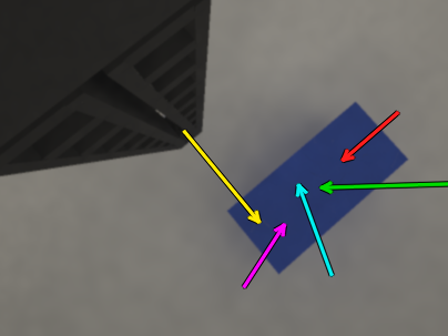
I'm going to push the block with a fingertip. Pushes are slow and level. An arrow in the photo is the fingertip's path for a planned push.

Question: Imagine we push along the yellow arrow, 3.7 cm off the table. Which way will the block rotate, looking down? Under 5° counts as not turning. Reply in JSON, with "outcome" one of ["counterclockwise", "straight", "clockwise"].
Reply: {"outcome": "counterclockwise"}

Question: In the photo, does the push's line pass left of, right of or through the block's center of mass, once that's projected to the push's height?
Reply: Left of it

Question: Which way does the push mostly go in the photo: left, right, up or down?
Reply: down
